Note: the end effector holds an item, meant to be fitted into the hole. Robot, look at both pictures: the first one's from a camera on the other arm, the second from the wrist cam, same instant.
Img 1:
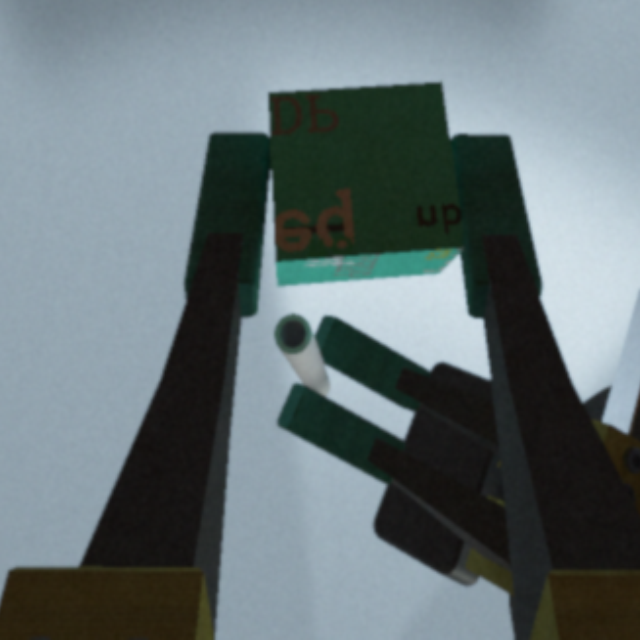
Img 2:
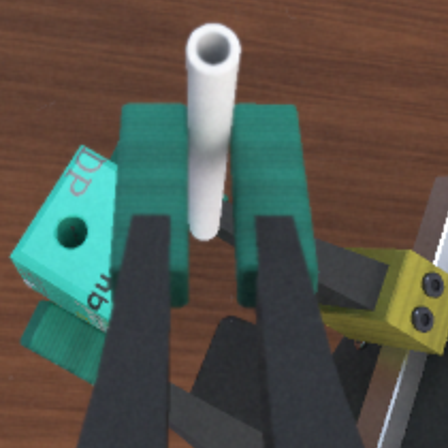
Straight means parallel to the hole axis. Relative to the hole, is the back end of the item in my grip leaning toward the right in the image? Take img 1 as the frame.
Yes
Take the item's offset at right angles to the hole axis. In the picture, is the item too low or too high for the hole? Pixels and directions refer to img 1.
It's too low in the picture.
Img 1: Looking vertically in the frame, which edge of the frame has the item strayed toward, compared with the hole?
The bottom edge
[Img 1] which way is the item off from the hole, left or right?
left
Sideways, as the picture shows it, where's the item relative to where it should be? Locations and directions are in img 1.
Too far left
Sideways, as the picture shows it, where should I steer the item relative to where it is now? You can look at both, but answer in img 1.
Further right
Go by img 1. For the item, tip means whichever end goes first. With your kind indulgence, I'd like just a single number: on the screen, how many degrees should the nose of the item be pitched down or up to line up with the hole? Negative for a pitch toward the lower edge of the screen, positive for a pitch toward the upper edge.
-2.1°
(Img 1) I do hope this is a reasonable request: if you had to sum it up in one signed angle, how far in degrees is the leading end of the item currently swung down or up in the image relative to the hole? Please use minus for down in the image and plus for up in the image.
+2.1°
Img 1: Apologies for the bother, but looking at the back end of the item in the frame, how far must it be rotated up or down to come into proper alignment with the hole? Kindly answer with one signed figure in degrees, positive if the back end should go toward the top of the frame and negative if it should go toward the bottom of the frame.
+2.1°
